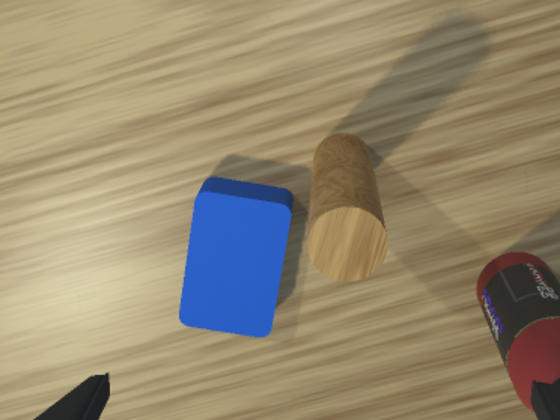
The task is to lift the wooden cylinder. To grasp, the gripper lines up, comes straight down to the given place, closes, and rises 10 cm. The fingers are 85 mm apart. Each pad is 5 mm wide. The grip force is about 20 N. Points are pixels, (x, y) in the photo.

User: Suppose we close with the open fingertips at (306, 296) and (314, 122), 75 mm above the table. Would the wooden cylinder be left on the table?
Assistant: Yes
